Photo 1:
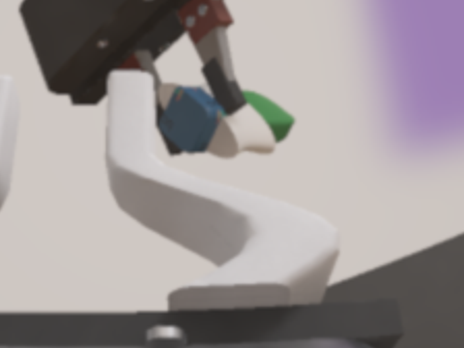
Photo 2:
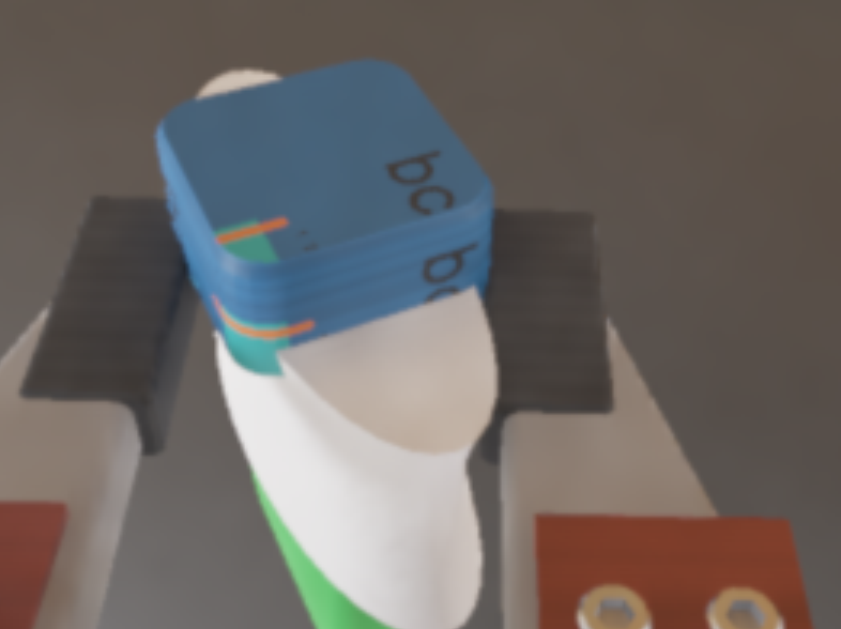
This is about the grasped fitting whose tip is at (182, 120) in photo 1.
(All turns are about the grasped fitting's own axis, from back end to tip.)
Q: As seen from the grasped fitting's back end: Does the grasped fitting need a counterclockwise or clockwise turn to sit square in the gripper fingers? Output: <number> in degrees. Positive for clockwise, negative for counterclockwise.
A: -27
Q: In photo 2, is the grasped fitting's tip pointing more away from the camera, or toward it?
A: Toward
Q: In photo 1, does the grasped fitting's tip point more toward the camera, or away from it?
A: Toward
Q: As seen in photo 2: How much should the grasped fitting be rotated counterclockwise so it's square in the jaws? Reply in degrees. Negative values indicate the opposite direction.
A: -27
